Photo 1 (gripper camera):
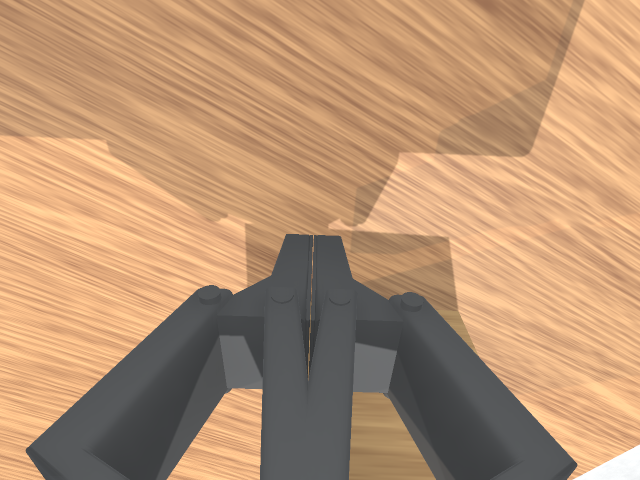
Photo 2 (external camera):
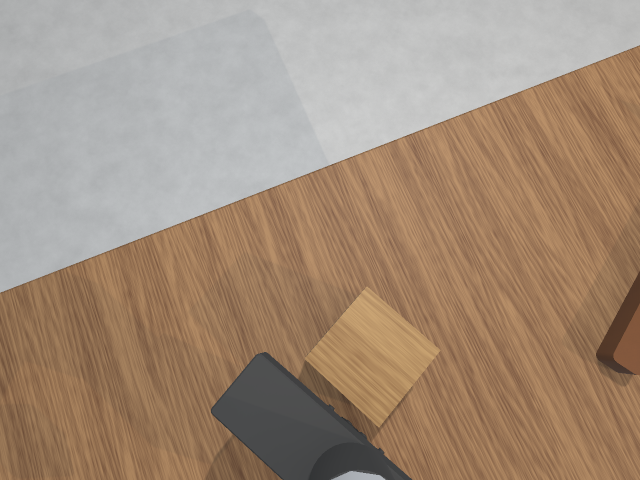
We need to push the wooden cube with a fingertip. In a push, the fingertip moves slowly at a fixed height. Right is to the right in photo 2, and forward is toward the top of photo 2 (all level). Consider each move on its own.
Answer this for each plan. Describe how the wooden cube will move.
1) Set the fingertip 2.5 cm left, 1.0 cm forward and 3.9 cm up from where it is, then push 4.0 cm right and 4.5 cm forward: It slides along with almost no turn.
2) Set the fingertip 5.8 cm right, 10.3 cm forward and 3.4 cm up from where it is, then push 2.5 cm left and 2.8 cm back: It slides along with almost no turn.
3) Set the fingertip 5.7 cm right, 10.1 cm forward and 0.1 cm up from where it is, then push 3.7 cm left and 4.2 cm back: It slides along with almost no turn.
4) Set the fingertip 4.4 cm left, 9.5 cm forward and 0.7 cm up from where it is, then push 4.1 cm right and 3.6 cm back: It slides, and turns counterclockwise by about 15° (seen from above).
